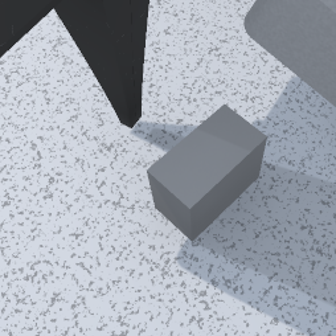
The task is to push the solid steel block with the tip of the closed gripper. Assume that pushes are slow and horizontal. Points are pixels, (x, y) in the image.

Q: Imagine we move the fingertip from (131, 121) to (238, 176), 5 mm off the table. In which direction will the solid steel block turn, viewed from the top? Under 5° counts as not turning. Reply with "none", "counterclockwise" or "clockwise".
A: clockwise
